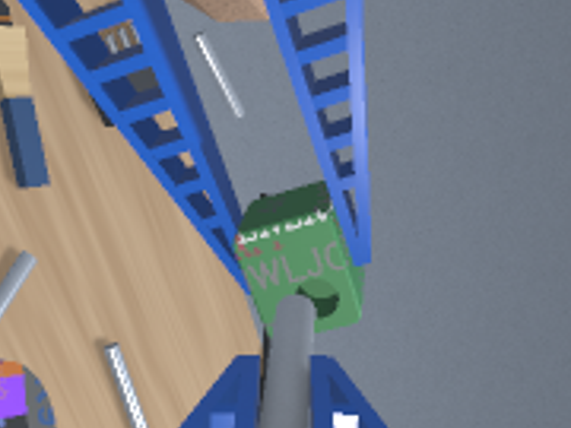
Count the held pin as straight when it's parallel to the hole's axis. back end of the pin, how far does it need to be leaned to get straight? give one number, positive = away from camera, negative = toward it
-3°
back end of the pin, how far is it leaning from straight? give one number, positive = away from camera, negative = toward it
+3°
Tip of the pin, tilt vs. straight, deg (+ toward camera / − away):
3°
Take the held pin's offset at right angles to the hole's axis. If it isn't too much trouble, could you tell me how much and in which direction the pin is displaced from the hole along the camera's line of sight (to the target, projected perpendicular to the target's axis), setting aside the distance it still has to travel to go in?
9.1 mm toward the camera
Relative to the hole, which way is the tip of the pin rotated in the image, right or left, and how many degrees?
Left, 3 degrees
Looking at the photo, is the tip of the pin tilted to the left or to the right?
To the left.
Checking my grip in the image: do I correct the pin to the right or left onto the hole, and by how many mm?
Right, 3.6 mm
